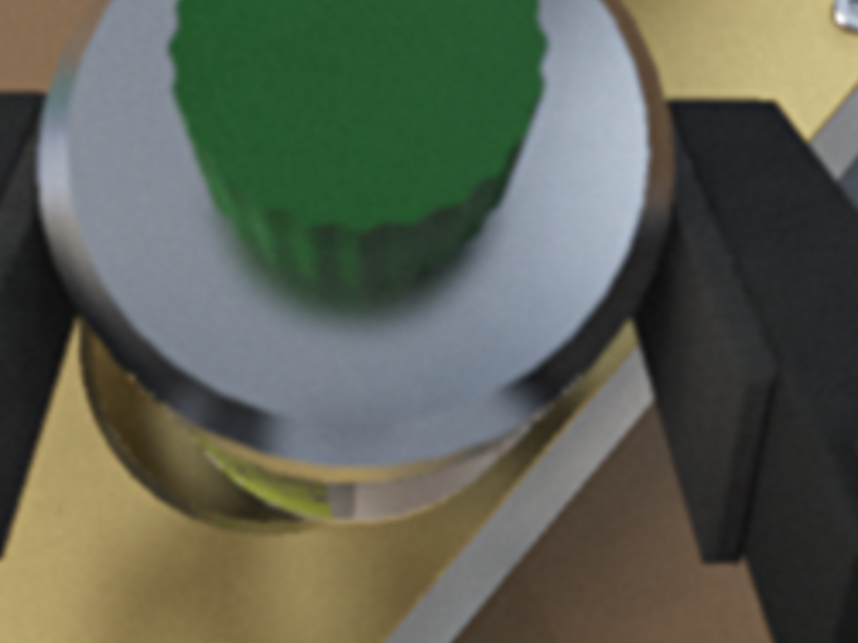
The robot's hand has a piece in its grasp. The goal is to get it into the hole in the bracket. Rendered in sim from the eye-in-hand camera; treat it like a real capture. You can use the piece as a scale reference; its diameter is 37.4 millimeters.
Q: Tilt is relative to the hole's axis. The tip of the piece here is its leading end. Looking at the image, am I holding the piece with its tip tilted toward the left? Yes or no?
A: Yes
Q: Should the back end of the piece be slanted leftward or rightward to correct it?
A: It should be slanted leftward.
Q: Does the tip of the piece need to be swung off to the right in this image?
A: Yes.
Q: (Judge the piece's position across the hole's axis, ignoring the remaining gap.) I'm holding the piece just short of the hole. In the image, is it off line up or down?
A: down
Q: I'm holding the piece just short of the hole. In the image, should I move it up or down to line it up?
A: up
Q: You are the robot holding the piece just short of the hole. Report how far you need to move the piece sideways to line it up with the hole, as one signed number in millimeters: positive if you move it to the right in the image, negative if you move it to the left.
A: -9 mm
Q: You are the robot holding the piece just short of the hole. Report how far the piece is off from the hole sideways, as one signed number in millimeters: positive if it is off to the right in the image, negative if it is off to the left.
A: +9 mm
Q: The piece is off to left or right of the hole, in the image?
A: Right
